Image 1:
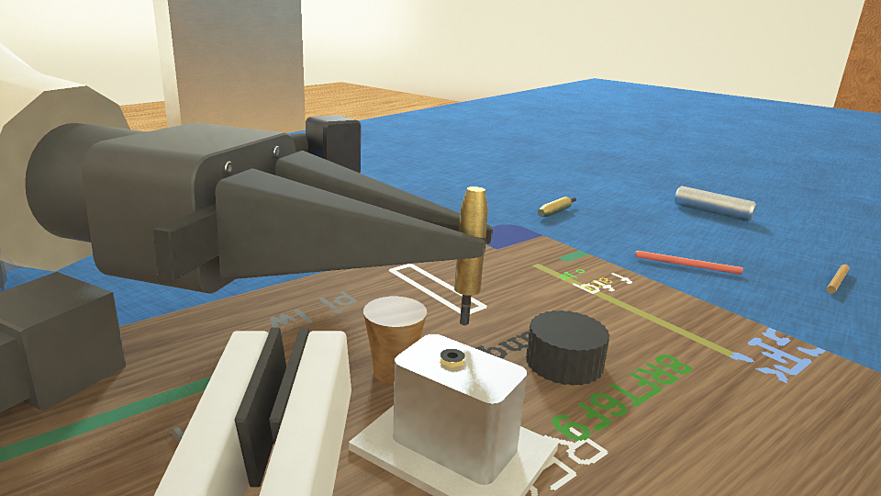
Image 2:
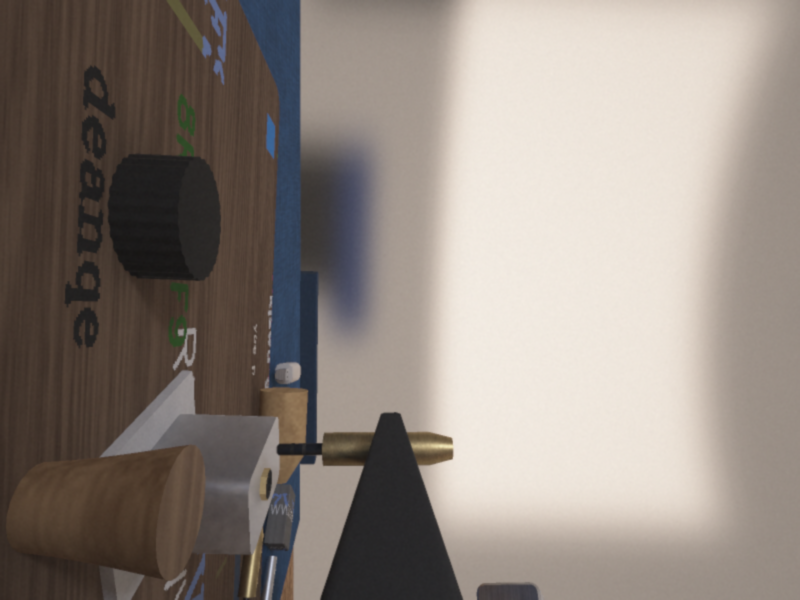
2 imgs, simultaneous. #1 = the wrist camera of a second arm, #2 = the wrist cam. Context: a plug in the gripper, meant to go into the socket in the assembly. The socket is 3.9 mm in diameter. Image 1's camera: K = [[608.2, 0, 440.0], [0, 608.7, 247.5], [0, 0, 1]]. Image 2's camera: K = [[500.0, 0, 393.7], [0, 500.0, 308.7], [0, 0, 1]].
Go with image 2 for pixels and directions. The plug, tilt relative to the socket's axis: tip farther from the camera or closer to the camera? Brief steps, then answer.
If it were straight, the plug would be seen about 80° from end-on
It's seen about 78° from end-on
Its rear end leans 80 - 78 = 2° closer to the camera, so its tip points farther from the camera
Answer: farther
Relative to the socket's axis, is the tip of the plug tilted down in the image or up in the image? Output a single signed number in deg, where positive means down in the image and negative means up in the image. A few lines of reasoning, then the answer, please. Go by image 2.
Tip at (277, 449)
50 mm back along its center line: (444, 448)
If it were straight, that would be at (444, 454)
The difference has a component of 5.6 px up in the image
At about 3.46 px/mm, that's 5.6 / 3.46 = 1.6 mm
Its rear end leans asin(1.6 / 50) = 2° that way, so its tip points down in the image
Answer: +2
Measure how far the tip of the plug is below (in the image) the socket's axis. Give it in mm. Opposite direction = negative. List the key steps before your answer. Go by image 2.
Tip at (277, 449), socket at (268, 484)
Gap along the axis ≈ 3.9 mm
Pushed straight in, it lands at (264, 449)
Its miss has a component of 35.0 px up in the image
Scale that way ≈ 3.43 px/mm
Offset = 35.0 / 3.43 = 10.2 mm
Answer: -10.2
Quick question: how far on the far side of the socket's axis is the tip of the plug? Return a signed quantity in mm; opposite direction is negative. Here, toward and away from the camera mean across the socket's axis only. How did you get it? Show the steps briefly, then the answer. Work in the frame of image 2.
Image 2: tip at (277, 449), socket at (268, 484)
Image 1: tip at (464, 324), socket at (452, 355)
Let g be the gap along the axis, d the offset away from image 2's camera, and s the offset downward in image 2
s ≈ -10.2 mm
In image 2 it looks 1.4 mm out along the axis: 0.98 g + 0.19 d + 0.01 s = 1.4
In image 1 it looks 11.9 mm out along the axis: 0.84 g - 0.48 d - 0.23 s = 11.9
Solving: g = 4.0 mm, d = -12.9 mm
Answer: -12.9
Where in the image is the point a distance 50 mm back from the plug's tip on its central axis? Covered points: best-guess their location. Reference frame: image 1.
(475, 195)
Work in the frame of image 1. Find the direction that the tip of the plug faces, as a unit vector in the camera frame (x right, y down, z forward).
[-0.07, 0.94, 0.34]
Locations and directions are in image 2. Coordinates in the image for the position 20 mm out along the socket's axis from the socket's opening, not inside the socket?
(332, 485)
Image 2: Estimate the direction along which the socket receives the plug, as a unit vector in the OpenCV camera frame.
[-1.00, -0.04, -0.03]
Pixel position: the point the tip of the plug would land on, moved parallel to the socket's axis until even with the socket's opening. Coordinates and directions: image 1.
(463, 332)
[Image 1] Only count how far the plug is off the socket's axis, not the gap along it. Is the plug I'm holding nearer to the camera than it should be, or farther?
It's farther than it should be.
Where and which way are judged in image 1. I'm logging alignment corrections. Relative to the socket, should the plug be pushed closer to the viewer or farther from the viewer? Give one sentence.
It should be pushed closer to the viewer.
